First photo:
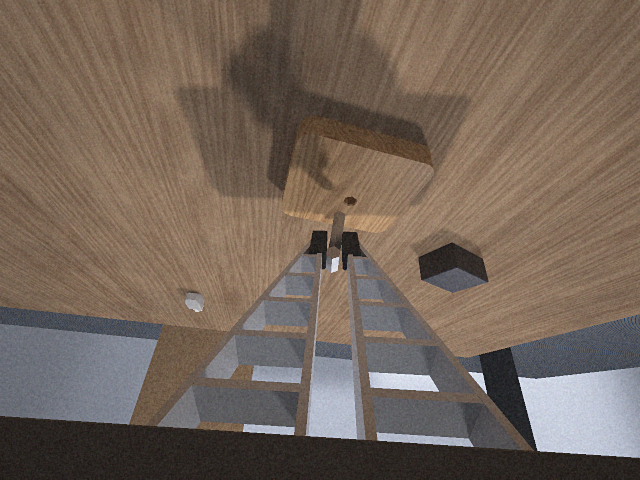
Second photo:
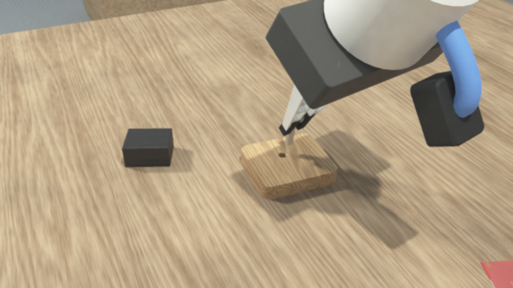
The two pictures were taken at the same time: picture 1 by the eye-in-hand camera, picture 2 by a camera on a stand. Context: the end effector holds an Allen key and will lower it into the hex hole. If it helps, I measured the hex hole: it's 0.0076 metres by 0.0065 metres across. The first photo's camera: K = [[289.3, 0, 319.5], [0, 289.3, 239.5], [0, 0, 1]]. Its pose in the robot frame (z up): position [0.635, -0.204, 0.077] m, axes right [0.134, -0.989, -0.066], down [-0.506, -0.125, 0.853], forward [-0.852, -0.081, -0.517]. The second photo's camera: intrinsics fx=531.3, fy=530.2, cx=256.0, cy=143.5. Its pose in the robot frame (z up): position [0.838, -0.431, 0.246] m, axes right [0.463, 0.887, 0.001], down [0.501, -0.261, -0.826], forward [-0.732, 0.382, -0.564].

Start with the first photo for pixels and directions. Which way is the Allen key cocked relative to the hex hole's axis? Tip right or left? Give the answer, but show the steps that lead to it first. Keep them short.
Tip at (339, 214)
30 mm back along its center line: (332, 261)
If it were straight, that would be at (338, 263)
The difference has a component of 5.5 px left
At about 2.01 px/mm, that's 5.5 / 2.01 = 2.7 mm
Its rear end leans asin(2.7 / 30) = 5° that way, so its tip points right
=> Right
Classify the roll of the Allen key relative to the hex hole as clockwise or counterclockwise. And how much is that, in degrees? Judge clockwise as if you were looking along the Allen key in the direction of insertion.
Can't tell exactly from this view: probably between 11 degrees counterclockwise and 42 degrees counterclockwise. A closer look or another angle would help.
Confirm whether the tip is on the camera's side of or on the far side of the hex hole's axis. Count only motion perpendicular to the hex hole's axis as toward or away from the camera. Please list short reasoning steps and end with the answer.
The first photo: tip at (339, 214), hex hole at (350, 201)
The second photo: tip at (288, 143), hex hole at (282, 154)
Let g be the gap along the axis, d the offset away from the first photo's camera, and s the offset to the right in the first photo
s ≈ -5.5 mm
In the first photo it looks 7.2 mm out along the axis: 0.78 g + 0.63 d + 0.01 s = 7.2
In the second photo it looks 5.2 mm across the axis (right is positive): -0.67 d - 0.74 s = 5.2
Solving: g = 10.7 mm, d = -1.7 mm
=> Camera's side
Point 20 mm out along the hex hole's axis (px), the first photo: (349, 230)
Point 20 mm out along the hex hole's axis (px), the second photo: (283, 136)
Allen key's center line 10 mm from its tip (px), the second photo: (290, 134)
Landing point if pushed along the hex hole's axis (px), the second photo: (288, 153)
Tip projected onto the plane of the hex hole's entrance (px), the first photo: (340, 199)
